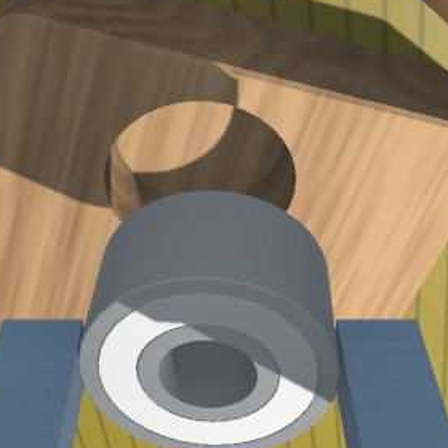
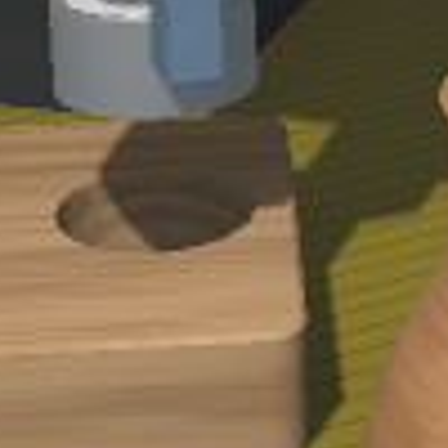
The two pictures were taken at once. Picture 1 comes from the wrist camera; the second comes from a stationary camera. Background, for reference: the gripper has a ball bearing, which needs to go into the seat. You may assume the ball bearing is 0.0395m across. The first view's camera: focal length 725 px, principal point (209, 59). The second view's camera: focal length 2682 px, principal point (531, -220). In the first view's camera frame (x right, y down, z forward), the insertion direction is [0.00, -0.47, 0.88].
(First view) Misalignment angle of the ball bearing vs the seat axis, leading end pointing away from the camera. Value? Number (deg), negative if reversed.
0

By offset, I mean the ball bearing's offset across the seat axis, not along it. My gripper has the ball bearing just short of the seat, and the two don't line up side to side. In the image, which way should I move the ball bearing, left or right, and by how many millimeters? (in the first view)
Left, 2.8 mm

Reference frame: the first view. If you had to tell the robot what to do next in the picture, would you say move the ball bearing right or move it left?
I'd say move it left.

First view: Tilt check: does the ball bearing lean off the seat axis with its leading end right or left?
Right

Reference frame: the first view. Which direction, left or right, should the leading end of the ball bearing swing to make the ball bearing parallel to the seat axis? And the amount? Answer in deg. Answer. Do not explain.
Left, 3 degrees

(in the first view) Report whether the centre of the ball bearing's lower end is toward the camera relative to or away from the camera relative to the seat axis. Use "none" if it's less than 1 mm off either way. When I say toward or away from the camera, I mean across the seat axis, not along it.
none
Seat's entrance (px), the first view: (200, 183)
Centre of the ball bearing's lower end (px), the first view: (214, 281)
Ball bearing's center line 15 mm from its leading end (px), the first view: (209, 352)
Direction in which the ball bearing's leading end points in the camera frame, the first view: [0.06, -0.47, 0.88]
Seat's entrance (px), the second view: (155, 210)
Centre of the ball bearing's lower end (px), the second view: (156, 84)
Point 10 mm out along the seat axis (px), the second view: (153, 163)
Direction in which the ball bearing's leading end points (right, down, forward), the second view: [0.02, 0.98, 0.22]
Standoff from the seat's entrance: 27.8 mm
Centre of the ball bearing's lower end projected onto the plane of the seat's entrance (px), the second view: (161, 215)
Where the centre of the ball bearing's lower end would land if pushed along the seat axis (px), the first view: (213, 181)

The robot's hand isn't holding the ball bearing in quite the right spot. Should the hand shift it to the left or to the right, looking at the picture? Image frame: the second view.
It should shift it to the left.

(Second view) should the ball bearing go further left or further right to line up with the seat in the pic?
further left
